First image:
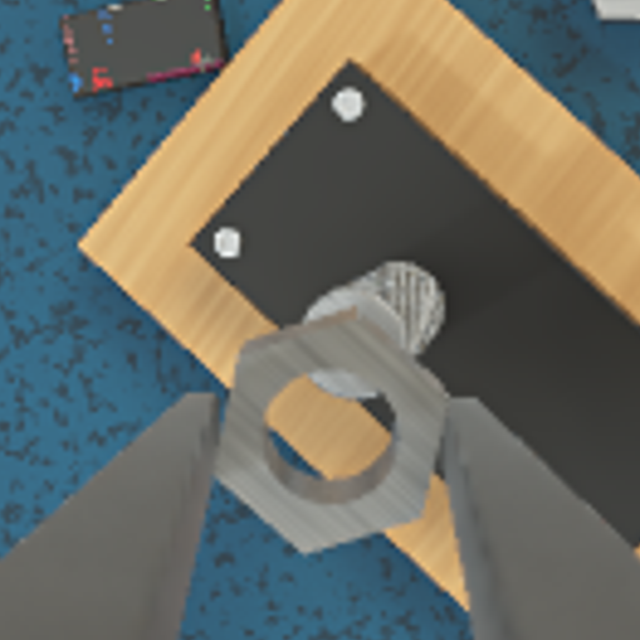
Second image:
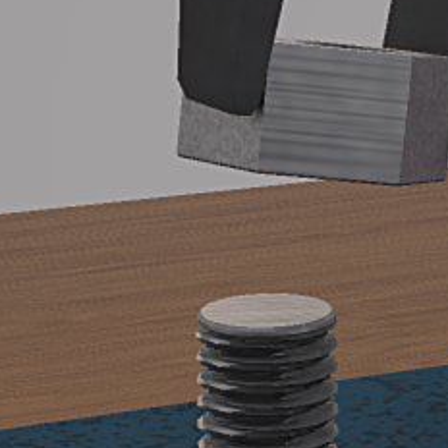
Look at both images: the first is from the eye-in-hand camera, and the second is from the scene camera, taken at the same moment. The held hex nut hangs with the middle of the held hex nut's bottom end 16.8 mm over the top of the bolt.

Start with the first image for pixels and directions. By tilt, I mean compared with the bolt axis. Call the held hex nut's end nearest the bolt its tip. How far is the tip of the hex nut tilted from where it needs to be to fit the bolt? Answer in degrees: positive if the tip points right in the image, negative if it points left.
-10°
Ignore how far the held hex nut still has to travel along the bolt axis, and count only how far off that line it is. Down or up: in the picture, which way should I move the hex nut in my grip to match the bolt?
up
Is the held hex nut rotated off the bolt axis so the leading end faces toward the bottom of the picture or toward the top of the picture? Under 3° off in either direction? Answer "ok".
ok
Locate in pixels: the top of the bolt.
(351, 345)
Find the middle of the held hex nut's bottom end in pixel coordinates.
(330, 416)
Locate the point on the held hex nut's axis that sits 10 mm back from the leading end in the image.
(330, 432)
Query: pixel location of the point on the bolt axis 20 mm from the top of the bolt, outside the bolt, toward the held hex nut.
(325, 366)
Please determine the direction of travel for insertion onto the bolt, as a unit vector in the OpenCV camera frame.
[0.21, -0.17, 0.96]
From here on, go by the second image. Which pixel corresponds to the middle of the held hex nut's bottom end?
(312, 169)
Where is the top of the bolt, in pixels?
(266, 309)
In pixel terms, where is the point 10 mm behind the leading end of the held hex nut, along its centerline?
(322, 77)
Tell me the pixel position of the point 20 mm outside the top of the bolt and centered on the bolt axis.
(263, 133)
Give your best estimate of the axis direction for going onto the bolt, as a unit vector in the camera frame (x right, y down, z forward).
[0.00, 0.98, 0.20]
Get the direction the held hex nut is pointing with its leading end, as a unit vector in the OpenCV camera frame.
[-0.11, 0.99, 0.06]
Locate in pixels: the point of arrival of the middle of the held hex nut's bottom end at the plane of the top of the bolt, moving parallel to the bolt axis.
(314, 319)
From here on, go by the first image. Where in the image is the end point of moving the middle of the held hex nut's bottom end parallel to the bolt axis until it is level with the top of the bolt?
(351, 395)
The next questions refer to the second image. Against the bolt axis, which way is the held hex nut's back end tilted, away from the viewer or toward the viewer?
Away
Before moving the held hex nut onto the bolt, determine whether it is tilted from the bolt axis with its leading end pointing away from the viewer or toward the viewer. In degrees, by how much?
7° toward
